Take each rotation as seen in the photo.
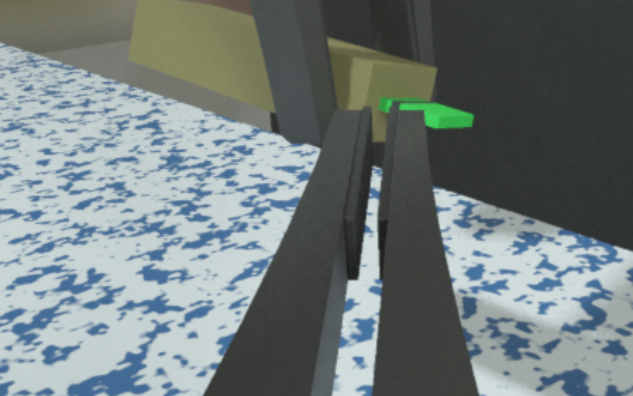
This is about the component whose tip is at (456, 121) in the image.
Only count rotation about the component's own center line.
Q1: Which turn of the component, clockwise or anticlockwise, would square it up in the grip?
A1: anticlockwise
